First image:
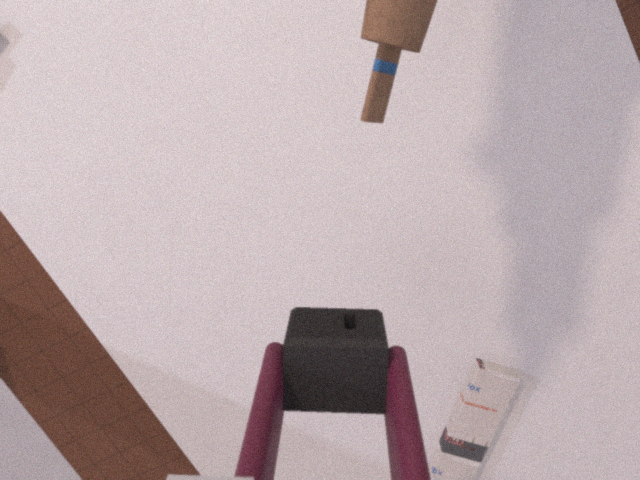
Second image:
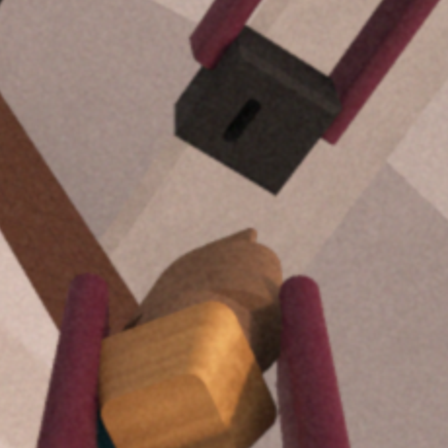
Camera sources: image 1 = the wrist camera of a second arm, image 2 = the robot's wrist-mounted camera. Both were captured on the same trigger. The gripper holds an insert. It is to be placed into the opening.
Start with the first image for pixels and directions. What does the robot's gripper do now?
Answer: Swing the insert's rear end 12.0 deg to the left and 2.0 deg away from the viewer, pivoting on its tip. Twist it 31.6 deg anticlockwise, as seen from its rear end. Shift the insert 4 mm to the left and 2 mm toward the viewer. Then slide it straight in.
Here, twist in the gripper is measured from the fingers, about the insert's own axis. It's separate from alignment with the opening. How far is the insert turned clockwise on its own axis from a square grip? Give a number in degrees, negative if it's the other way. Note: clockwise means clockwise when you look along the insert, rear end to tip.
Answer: -24.6
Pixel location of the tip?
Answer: (371, 122)
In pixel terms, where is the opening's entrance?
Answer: (349, 320)
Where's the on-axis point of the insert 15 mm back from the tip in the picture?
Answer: (386, 61)
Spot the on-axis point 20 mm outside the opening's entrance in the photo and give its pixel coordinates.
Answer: (351, 248)
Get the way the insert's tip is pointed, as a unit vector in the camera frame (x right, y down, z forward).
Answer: [-0.22, 0.93, 0.29]
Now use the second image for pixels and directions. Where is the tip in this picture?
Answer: (229, 240)
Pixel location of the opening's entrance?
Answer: (241, 121)
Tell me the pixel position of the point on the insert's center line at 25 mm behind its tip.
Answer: (211, 298)
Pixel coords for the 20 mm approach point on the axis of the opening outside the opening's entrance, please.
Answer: (246, 161)
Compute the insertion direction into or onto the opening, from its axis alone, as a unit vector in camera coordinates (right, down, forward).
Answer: [0.02, -0.36, 0.93]
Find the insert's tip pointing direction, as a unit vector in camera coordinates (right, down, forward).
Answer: [0.17, -0.21, 0.96]
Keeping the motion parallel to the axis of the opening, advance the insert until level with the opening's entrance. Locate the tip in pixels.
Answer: (219, 119)
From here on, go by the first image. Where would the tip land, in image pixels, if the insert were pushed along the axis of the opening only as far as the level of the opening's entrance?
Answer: (364, 318)
